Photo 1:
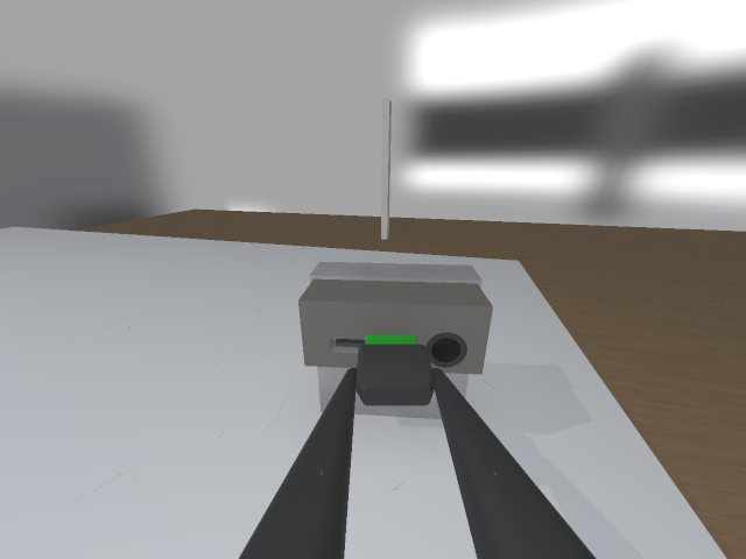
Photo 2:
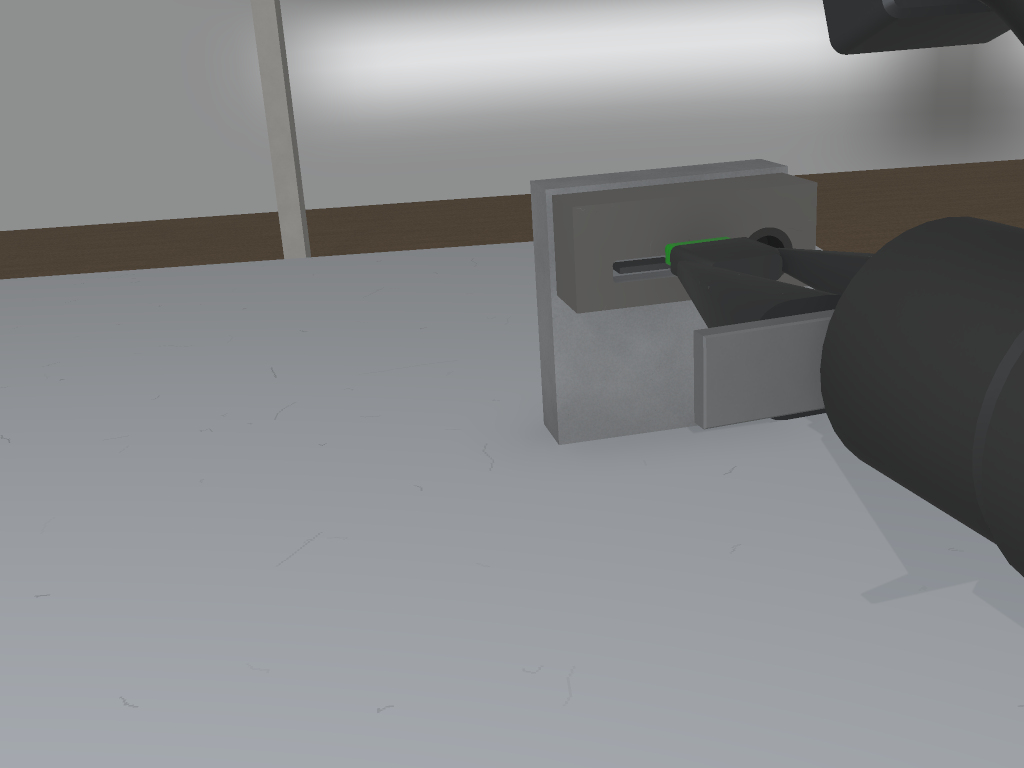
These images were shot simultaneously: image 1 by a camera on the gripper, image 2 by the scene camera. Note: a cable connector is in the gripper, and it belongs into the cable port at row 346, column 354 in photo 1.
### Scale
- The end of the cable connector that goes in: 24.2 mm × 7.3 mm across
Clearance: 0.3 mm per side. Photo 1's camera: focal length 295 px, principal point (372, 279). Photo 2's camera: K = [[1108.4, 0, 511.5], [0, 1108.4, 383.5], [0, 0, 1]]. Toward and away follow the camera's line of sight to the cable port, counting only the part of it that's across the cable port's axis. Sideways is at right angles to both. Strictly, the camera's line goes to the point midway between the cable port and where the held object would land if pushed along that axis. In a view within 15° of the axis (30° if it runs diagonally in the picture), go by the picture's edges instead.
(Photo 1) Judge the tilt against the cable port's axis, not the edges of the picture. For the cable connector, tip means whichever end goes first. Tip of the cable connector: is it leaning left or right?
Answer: Left.

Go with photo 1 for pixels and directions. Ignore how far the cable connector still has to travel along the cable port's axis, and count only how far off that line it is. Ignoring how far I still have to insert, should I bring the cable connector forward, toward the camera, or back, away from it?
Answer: I should bring it back.

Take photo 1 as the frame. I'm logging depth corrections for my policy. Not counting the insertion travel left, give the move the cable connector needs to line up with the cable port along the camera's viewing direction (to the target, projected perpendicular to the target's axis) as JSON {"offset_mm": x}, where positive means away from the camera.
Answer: {"offset_mm": 7}

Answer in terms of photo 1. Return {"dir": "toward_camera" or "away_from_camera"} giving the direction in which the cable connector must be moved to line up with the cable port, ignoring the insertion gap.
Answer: {"dir": "away_from_camera"}

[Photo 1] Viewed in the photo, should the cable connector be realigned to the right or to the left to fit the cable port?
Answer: Left

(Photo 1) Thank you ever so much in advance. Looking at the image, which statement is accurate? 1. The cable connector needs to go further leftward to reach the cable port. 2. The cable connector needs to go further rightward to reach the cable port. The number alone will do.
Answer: 1

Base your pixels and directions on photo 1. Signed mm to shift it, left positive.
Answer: 17 mm
